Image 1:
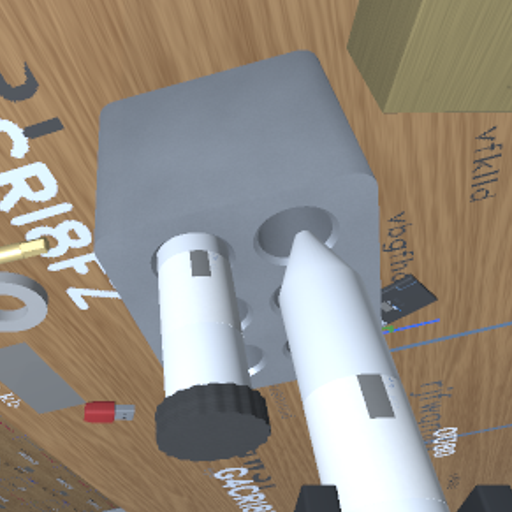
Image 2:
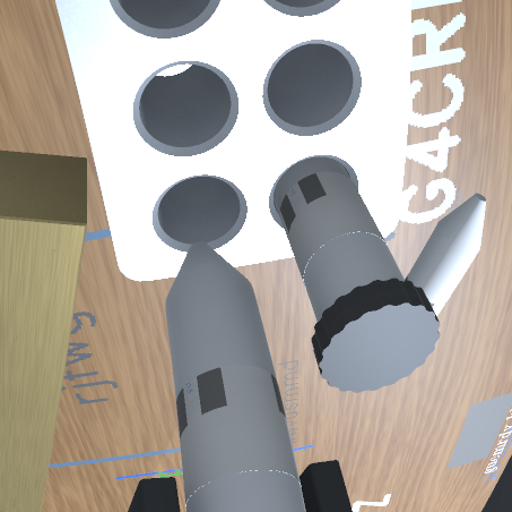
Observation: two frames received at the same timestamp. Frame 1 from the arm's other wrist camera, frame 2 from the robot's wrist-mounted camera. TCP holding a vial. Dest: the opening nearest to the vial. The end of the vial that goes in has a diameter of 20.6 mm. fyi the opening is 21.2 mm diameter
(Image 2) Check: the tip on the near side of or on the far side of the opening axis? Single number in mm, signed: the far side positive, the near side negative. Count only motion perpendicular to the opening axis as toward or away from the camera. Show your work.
Image 2: tip at [199, 249], opening at [200, 215]
Image 1: tip at [304, 237], opening at [296, 237]
Let g be the gap along the axis, d the offset away from image 2's camera, and s the offset to the right in image 2
s ≈ -2.0 mm
In image 2 it looks 8.1 mm out along the axis: 0.62 g + 0.79 d + 0.01 s = 8.1
In image 1 it looks 0.5 mm out along the axis: 0.76 g - 0.65 d + 0.01 s = 0.5
Solving: g = 5.7 mm, d = 5.8 mm
Final answer: 5.8
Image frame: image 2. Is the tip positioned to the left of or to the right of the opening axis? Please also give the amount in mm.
Left, 2.0 mm
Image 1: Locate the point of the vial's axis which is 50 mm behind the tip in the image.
[358, 418]
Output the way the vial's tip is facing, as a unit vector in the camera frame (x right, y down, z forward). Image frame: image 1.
[-0.08, -0.71, 0.70]
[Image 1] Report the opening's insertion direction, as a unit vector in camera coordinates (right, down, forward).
[-0.08, -0.71, 0.70]
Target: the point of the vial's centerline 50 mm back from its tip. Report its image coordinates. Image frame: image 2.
[230, 415]
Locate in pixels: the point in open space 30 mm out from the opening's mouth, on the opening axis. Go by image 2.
[218, 300]
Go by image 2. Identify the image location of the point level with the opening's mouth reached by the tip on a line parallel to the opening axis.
[196, 235]
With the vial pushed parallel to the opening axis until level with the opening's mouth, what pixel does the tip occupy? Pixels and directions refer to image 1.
[299, 221]
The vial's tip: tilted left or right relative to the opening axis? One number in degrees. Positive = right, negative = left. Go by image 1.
0
